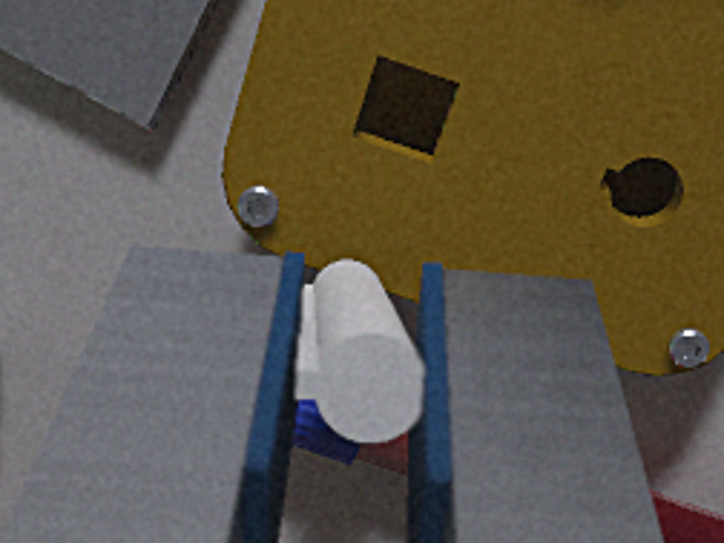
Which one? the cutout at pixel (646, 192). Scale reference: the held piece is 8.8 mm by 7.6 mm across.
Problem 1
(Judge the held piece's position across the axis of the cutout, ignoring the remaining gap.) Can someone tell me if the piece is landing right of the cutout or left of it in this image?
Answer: It's landing left of it.

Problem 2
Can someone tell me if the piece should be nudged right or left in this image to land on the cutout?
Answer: It should be nudged right.

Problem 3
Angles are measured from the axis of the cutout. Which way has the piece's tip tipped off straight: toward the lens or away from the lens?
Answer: Away from the lens, by 10.8°.

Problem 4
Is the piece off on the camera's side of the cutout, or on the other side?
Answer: the other side

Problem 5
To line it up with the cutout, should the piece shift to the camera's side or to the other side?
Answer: the camera's side

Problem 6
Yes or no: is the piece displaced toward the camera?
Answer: No

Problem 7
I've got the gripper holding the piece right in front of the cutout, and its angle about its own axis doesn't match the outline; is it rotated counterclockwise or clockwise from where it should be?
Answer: It's rotated 13.9° counterclockwise from where it should be.

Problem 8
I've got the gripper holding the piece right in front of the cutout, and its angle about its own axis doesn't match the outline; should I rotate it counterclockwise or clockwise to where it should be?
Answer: Rotate it 13.9° clockwise.

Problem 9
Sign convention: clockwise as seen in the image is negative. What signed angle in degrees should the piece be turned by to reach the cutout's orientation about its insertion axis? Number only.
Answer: -13.9

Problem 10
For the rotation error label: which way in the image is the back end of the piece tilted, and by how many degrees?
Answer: Right, 9.2°
